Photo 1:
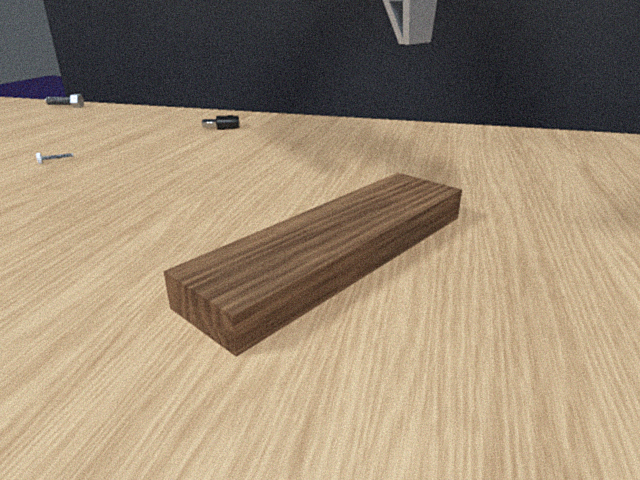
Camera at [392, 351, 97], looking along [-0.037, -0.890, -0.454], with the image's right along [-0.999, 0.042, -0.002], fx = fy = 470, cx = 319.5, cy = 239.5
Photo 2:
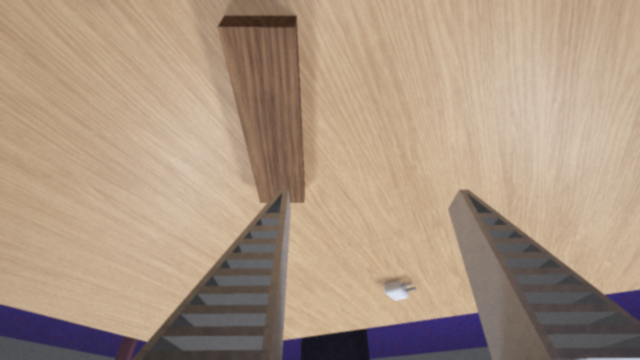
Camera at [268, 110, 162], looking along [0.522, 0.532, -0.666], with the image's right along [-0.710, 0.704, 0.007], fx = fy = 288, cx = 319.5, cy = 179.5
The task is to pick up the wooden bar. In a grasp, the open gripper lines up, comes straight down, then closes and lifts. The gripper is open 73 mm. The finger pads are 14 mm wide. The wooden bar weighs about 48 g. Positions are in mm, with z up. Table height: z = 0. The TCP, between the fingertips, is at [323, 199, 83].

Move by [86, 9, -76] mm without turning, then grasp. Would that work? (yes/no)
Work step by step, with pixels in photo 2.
Open fingertips: [234, 176] and [326, 176]
Their height above the table: 8 mm
Way in: clear.
The fingers overlap it by 8 mm from their tips.
Width at the pads: 37 mm
Once gripped, the pads press on it head-on.
Weight: about 48 g
Center of mass: [274, 131], 45 mm horizontally from the middle of where it's gripped
The pads can hold that.
Answer: yes

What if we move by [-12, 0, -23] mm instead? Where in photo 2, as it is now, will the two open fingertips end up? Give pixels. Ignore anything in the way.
[309, 150] and [461, 150]

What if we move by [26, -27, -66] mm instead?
[233, 110] and [356, 111]
